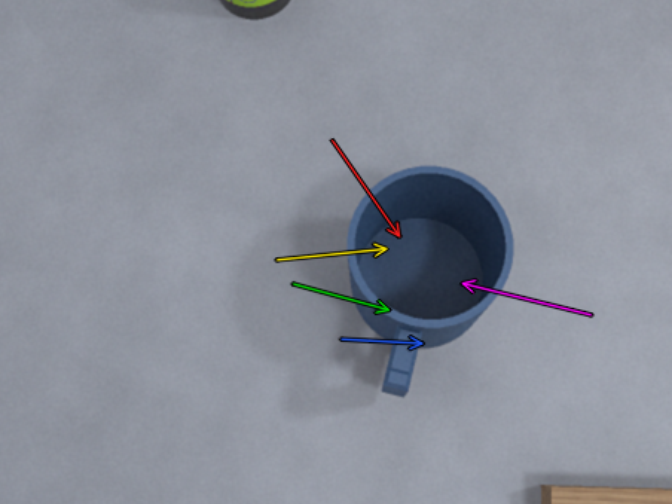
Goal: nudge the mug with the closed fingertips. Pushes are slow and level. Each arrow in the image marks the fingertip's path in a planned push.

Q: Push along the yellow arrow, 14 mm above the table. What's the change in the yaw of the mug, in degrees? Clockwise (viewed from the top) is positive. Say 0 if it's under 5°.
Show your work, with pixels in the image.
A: The push goes from [276, 260] to [386, 248].
In the image, it goes mostly right.
The center of mass is at [420, 278]. Projected to the push's height, it's at [418, 285].
The push's line passes above the center of mass.
Pushing right, above the center of mass, turns it clockwise.
Answer: 20
